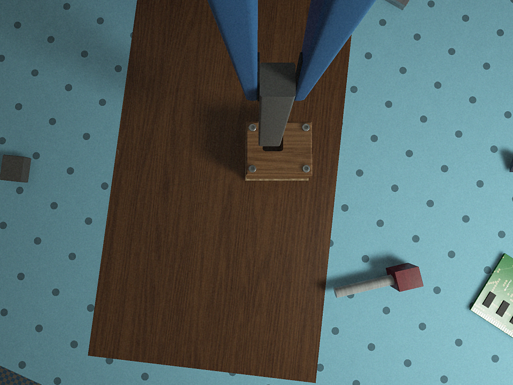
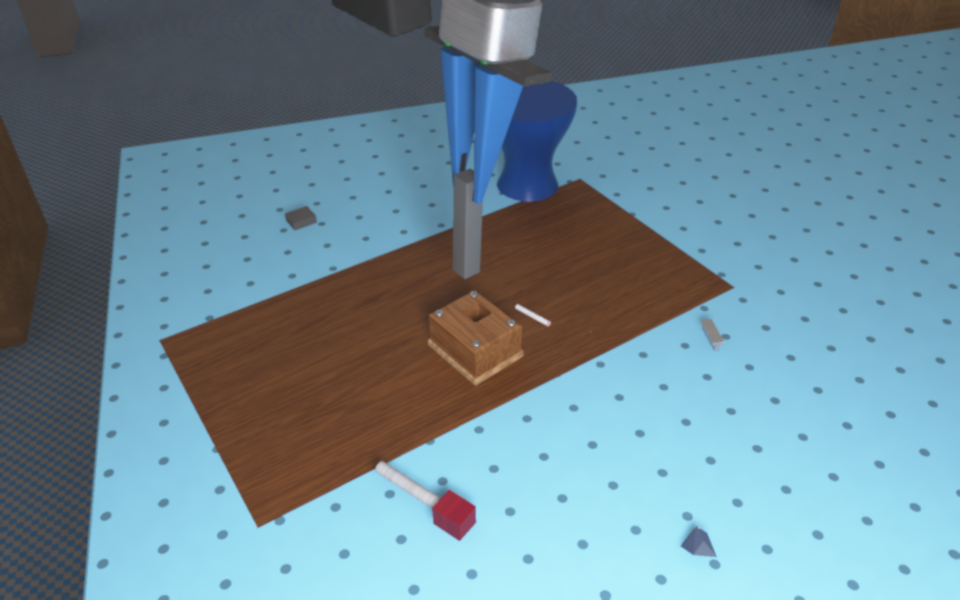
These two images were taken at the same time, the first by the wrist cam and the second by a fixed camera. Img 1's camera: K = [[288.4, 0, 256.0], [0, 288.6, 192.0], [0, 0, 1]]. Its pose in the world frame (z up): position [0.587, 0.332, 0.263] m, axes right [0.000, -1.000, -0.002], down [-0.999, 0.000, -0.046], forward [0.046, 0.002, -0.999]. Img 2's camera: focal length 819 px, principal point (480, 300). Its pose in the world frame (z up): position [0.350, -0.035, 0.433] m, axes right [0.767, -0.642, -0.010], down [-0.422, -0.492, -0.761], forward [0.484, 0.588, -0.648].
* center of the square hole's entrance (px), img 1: (272, 141)
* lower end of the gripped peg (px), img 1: (269, 135)
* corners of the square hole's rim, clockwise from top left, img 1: (262, 130), (283, 130), (283, 151), (262, 151)
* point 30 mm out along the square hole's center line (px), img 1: (275, 131)
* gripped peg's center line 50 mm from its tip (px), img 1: (273, 105)
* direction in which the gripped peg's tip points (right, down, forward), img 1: [0.00, 0.10, 1.00]
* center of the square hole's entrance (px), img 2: (476, 312)
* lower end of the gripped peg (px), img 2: (466, 270)
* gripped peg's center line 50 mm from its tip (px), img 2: (467, 210)
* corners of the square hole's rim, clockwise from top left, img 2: (461, 311), (478, 302), (492, 313), (475, 322)
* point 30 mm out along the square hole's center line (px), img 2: (476, 281)
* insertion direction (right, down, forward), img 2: [0.01, 0.76, 0.65]
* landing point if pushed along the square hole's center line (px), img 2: (467, 312)
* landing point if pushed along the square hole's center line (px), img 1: (267, 147)
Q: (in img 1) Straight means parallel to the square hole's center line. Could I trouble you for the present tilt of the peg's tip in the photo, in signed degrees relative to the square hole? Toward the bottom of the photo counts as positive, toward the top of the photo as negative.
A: +3°
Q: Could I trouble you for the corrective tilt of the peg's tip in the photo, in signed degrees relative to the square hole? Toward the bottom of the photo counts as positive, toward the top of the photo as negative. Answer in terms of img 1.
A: -3°
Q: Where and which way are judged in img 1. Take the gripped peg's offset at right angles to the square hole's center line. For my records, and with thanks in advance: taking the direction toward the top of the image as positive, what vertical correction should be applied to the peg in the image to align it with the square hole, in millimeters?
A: +5.2 mm
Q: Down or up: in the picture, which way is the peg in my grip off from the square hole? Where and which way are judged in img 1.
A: down
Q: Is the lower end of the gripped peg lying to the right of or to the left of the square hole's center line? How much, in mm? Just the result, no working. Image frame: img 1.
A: left, 4.6 mm
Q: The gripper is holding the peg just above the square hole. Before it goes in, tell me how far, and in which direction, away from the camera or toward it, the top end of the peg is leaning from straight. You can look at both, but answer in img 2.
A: 2 degrees, away from the camera
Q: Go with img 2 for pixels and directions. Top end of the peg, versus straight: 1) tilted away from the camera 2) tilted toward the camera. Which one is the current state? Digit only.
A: 1
